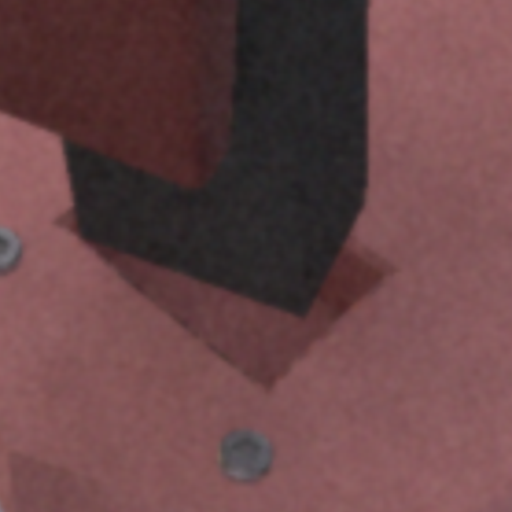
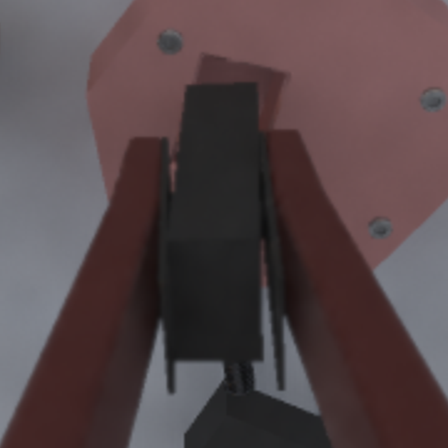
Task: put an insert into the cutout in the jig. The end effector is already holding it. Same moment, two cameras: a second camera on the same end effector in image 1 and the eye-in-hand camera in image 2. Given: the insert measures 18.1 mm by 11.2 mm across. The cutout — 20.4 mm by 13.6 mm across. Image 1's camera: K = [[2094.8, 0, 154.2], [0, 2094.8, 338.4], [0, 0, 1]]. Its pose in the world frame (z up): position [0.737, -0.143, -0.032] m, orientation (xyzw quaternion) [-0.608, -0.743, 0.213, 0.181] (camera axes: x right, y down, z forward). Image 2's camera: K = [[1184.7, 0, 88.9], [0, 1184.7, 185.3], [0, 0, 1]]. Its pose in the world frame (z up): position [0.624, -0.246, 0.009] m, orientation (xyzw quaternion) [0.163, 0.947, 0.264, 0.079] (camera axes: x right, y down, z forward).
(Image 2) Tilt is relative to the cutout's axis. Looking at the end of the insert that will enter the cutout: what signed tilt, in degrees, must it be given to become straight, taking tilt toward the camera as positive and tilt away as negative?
4°
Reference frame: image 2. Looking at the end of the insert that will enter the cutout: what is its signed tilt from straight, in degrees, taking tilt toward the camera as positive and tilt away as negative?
-4°
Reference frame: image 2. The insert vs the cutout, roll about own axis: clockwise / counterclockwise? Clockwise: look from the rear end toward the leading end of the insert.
Counterclockwise
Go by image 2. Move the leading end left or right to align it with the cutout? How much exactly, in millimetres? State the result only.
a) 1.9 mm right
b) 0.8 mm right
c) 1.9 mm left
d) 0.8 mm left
b
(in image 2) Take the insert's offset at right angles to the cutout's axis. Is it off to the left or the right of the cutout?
left
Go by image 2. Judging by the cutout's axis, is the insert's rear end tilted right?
No
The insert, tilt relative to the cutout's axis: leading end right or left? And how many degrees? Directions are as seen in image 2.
Right, 3 degrees
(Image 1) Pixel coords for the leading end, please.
(223, 218)
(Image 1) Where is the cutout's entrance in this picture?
(225, 246)
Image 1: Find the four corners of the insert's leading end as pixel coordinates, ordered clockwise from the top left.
(147, 125), (367, 200), (304, 319), (79, 237)
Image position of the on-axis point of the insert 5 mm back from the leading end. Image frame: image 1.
(219, 178)
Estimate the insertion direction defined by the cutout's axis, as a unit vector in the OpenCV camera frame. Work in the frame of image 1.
[-0.01, 0.54, 0.84]
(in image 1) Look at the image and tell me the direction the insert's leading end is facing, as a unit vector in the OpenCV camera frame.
[0.08, 0.53, 0.85]
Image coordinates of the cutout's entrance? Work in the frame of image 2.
(228, 121)
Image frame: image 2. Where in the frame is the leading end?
(223, 135)
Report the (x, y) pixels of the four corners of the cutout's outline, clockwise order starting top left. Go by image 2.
(203, 57), (286, 75), (251, 181), (172, 164)
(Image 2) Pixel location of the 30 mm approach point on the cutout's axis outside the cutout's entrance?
(235, 223)
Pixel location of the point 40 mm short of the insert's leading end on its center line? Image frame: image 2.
(217, 265)
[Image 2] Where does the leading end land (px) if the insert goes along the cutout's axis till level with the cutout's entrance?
(223, 121)
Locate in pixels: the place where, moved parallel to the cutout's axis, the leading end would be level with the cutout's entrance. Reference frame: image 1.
(220, 254)
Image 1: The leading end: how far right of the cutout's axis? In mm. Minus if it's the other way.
-0.3
